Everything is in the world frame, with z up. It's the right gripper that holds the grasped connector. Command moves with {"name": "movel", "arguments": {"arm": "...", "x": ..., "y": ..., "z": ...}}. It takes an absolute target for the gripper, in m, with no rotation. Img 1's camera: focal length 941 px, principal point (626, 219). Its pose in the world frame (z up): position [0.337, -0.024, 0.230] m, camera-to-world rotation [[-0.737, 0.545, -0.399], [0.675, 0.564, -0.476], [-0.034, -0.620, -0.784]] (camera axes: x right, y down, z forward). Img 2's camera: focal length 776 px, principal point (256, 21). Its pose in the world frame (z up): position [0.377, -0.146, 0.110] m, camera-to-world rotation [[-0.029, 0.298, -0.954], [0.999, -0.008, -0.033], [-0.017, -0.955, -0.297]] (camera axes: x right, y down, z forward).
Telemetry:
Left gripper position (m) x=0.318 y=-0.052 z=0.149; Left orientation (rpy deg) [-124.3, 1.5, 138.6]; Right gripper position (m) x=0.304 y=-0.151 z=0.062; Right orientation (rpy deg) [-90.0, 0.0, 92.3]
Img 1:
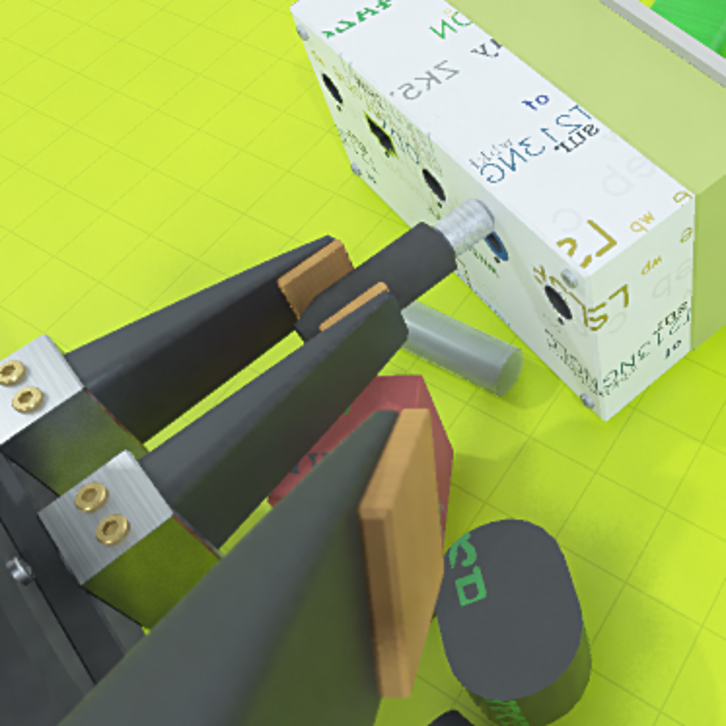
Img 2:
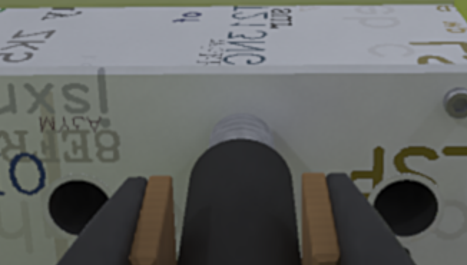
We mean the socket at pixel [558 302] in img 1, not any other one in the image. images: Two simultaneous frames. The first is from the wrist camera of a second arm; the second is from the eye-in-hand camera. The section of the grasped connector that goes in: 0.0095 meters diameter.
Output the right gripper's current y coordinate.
-0.151
